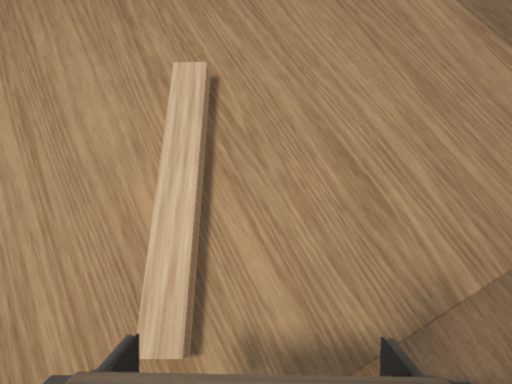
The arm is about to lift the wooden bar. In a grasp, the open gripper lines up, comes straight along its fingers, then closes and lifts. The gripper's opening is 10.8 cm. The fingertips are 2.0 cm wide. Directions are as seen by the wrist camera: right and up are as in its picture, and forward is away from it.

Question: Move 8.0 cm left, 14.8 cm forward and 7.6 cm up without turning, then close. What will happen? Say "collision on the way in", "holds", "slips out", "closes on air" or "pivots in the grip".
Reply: holds

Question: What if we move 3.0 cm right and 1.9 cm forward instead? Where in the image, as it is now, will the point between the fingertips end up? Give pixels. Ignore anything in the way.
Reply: (318, 337)

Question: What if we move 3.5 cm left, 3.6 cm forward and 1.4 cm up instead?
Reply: (195, 298)

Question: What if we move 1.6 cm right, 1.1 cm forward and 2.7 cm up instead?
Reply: (291, 289)
